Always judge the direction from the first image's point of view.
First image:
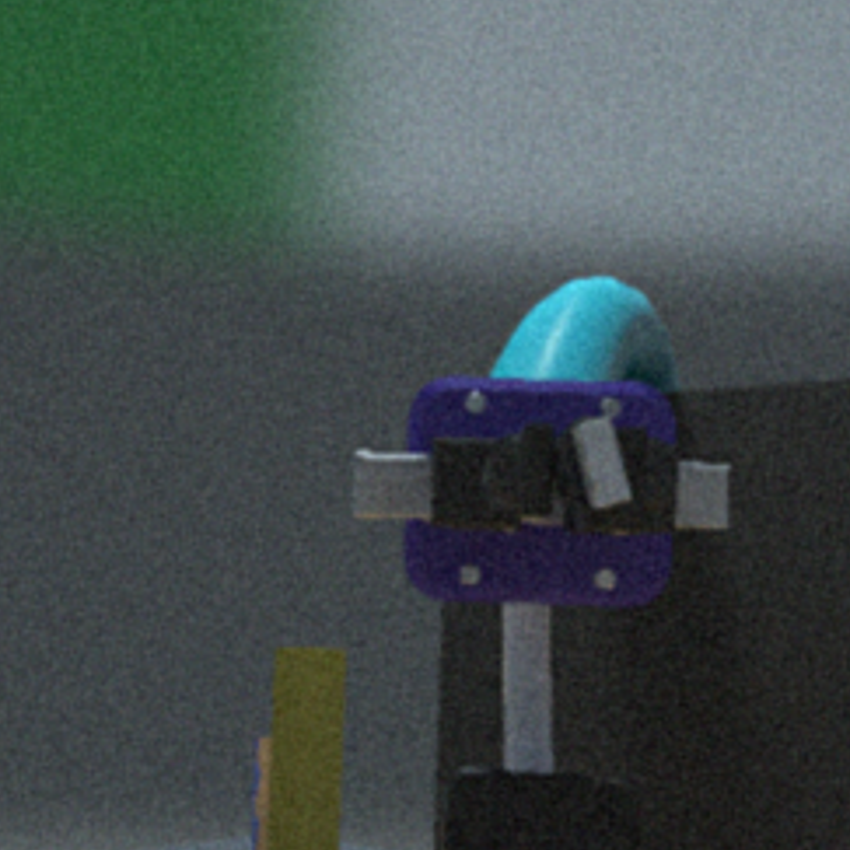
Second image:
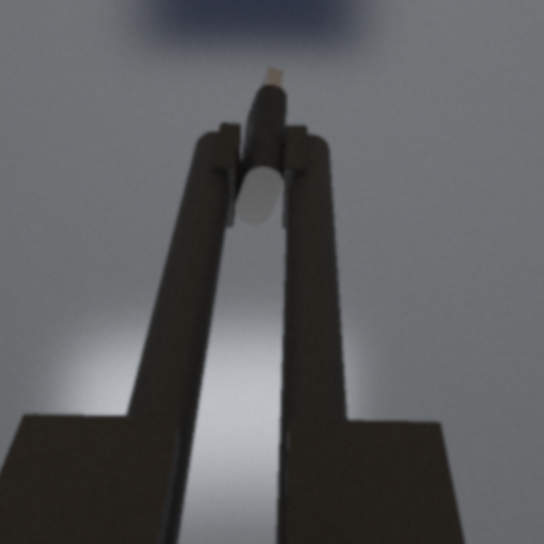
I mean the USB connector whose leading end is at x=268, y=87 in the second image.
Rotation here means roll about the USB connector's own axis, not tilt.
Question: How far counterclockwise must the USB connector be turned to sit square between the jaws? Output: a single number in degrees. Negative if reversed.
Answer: -16.4
